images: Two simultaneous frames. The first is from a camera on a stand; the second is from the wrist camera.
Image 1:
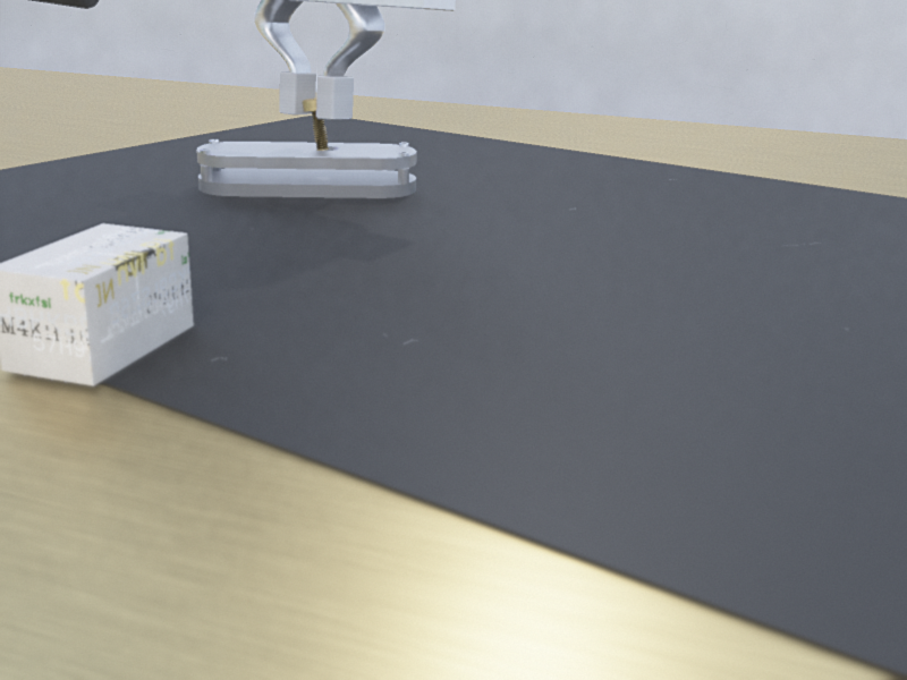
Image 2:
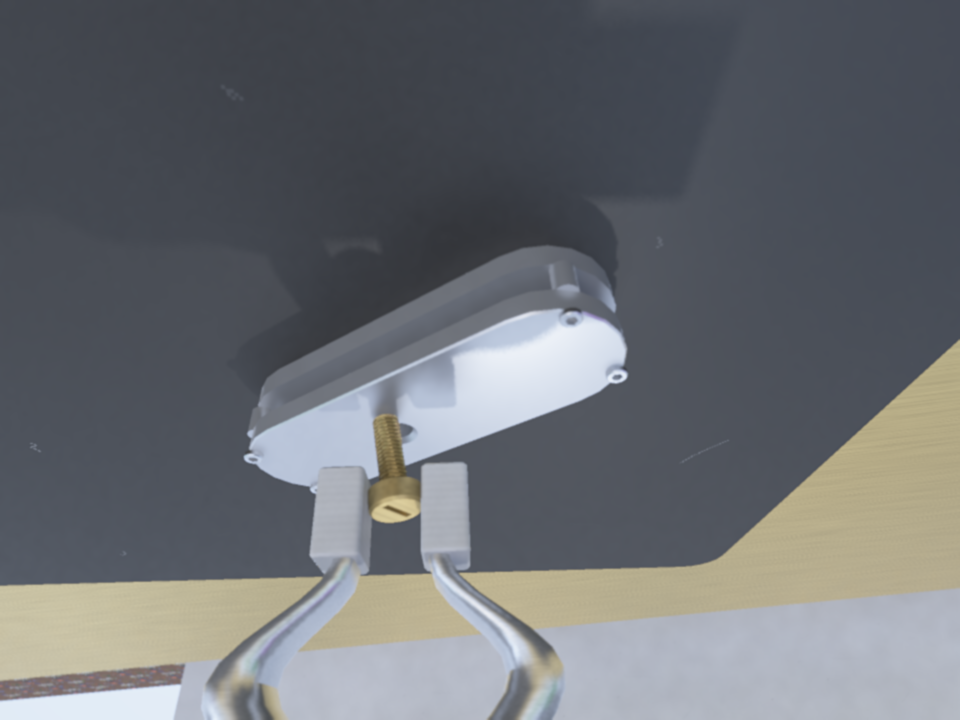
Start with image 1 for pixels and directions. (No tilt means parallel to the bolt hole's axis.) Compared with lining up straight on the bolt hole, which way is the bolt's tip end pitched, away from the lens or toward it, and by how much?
Toward the lens, 5°
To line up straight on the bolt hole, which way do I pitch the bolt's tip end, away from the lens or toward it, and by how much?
Away from the lens, 5°
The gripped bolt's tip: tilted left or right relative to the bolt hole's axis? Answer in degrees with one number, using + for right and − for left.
7
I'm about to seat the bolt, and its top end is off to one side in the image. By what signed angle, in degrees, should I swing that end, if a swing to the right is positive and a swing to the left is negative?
7°
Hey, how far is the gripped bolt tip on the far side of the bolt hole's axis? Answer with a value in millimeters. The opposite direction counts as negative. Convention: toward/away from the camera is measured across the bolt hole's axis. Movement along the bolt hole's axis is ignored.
-6
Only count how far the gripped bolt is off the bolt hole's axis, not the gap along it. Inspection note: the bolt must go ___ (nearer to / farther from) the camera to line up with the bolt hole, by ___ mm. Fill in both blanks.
Farther from, 6 mm
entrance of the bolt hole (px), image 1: x=328, y=148
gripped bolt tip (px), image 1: x=322, y=149
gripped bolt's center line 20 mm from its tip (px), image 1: x=315, y=103
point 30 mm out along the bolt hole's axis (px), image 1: x=327, y=79
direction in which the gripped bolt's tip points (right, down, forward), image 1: [0.12, 0.95, 0.28]
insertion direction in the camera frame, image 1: [-0.02, 0.94, 0.35]
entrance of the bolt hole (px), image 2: x=396, y=433
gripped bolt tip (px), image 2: x=385, y=420
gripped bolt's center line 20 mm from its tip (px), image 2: x=396, y=502
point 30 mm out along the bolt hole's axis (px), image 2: x=391, y=561
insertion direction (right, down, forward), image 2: [-0.05, -0.79, 0.61]
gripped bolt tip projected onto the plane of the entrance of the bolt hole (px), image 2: x=385, y=418
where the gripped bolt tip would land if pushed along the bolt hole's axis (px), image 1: x=322, y=151
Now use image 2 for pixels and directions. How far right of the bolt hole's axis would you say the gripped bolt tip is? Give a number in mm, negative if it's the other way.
-3
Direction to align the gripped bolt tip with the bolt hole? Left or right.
right
